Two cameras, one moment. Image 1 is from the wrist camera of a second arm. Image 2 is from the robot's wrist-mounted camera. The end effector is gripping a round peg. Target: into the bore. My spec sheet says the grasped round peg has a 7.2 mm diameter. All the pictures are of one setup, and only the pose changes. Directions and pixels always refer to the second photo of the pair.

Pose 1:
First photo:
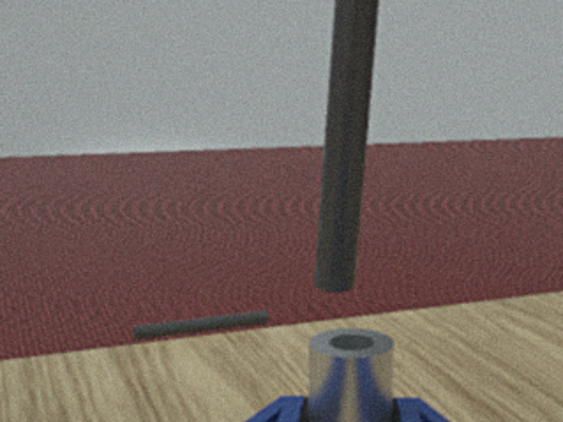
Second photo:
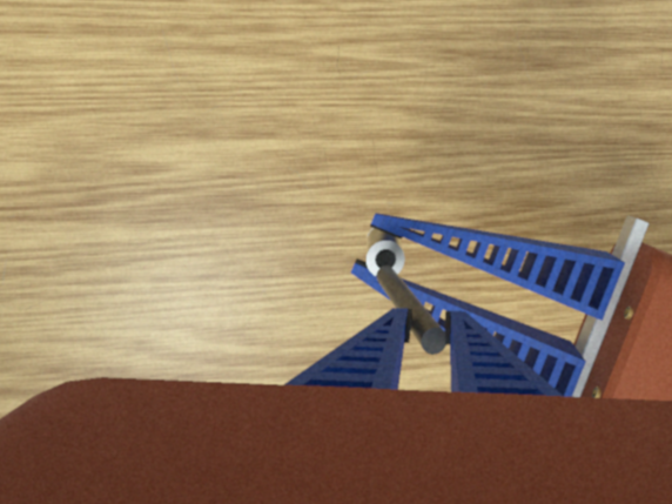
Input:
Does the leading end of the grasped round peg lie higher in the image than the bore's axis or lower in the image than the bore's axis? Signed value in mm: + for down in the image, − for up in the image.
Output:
3.5
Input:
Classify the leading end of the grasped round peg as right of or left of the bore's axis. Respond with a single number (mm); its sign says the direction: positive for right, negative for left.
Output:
-0.3
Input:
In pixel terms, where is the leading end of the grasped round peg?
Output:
(385, 275)

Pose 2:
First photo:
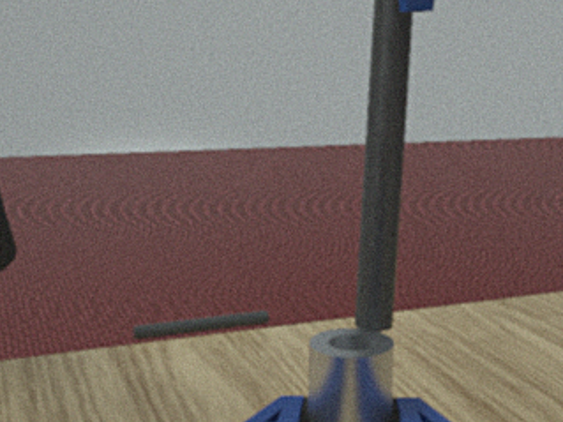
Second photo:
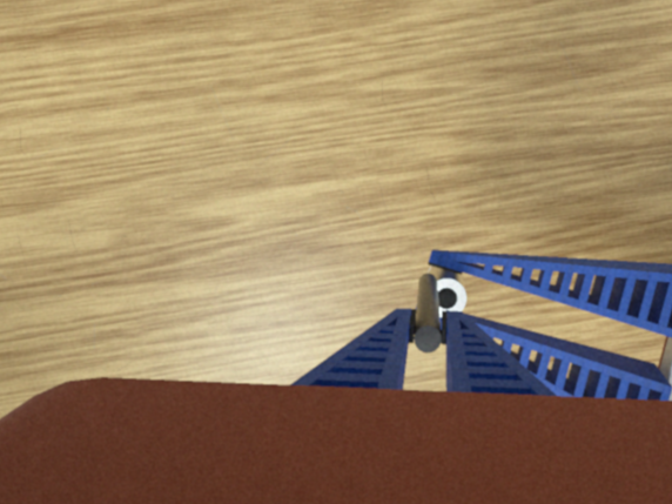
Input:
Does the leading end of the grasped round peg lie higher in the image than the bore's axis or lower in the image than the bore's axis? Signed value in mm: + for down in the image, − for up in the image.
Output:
-6.1
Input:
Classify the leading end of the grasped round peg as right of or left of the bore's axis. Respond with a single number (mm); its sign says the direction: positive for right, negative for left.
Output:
-7.2
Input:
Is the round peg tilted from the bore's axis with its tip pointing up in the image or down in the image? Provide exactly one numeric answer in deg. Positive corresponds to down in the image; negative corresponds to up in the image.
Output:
2
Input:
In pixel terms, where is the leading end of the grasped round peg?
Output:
(427, 282)

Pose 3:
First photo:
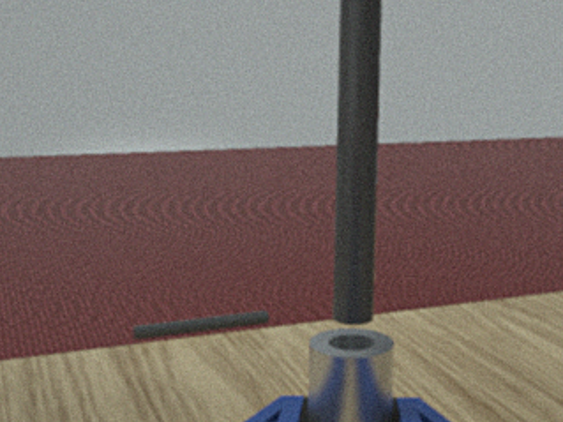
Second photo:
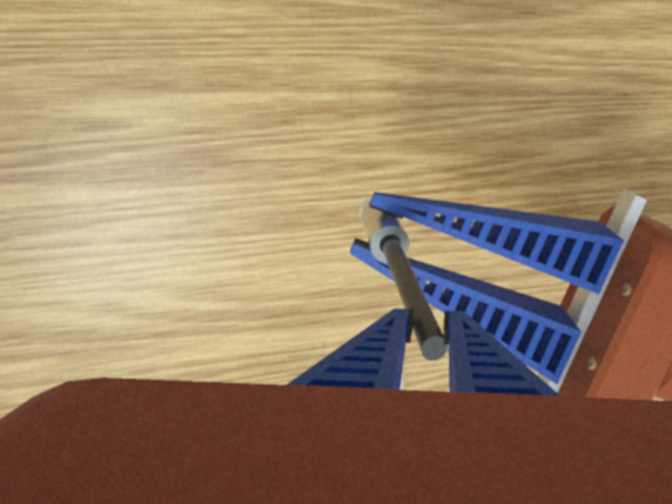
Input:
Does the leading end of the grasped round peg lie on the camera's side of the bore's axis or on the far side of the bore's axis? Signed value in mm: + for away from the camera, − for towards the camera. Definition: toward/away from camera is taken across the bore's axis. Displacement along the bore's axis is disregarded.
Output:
0.0
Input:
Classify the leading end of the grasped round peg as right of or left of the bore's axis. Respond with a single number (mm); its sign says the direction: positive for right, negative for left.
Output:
0.2
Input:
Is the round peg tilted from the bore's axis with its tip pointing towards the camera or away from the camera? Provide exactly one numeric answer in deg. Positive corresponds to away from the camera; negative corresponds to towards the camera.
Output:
0
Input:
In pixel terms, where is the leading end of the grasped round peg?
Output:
(392, 248)

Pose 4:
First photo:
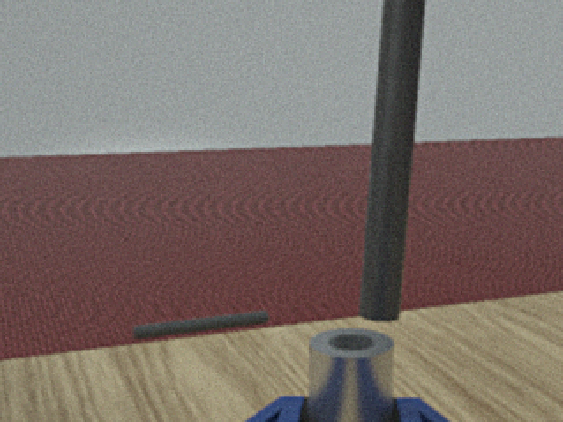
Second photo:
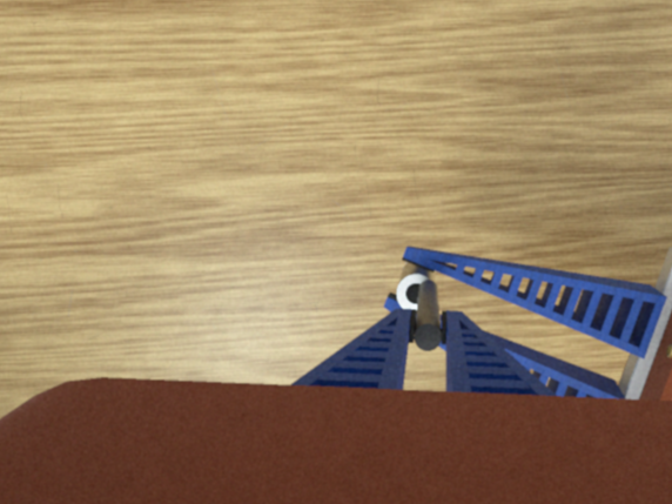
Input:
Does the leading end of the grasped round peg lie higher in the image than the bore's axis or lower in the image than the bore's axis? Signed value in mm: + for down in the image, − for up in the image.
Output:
-3.1
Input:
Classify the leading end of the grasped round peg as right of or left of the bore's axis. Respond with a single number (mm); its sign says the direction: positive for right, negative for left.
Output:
4.8
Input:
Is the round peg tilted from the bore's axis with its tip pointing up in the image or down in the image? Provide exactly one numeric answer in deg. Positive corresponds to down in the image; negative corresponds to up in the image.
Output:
3
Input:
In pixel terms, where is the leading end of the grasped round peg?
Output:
(428, 289)
